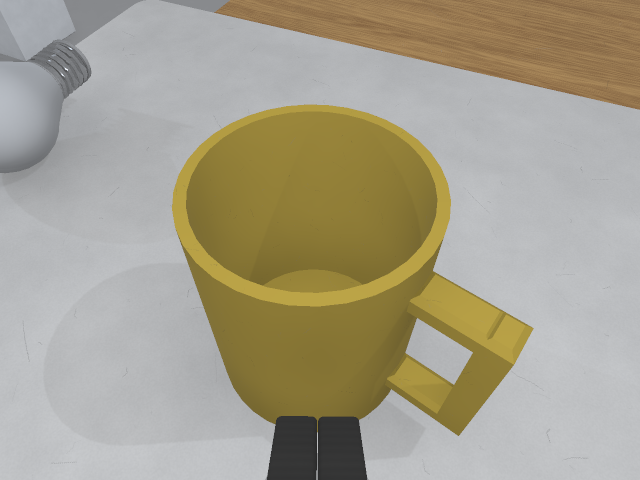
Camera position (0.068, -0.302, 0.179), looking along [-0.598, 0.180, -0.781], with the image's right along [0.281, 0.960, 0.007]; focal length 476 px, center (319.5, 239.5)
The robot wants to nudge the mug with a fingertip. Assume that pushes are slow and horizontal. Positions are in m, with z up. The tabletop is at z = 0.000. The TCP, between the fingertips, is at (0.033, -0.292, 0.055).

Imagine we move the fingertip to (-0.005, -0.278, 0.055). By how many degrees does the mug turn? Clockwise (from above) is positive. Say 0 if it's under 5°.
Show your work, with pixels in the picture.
The push goes from (317, 433) to (326, 297).
In the picture, it goes mostly up.
The center of mass is at (327, 299). Projected to the push's height, it's at (328, 271).
The push's line passes through the center of mass.
Pushing up, through the center of mass, slides it with almost no turn.
Answer: 0
